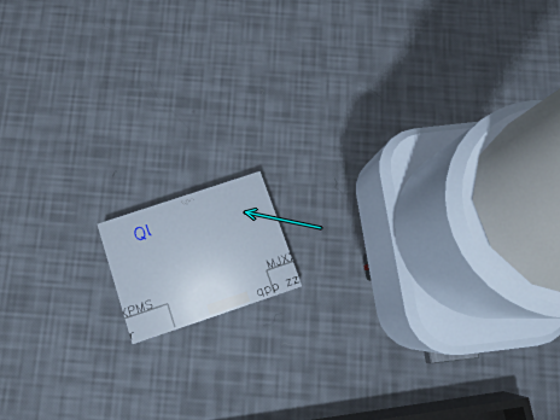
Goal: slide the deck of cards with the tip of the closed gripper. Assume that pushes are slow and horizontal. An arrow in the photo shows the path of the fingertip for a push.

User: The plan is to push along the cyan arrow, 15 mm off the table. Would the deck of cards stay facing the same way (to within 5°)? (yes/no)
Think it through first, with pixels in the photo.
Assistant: The push goes from (320, 227) to (245, 212).
In the photo, it goes mostly left.
The center of mass is at (198, 256).
The push's line passes above the center of mass.
Pushing left, above the center of mass, turns it counterclockwise.
Answer: no
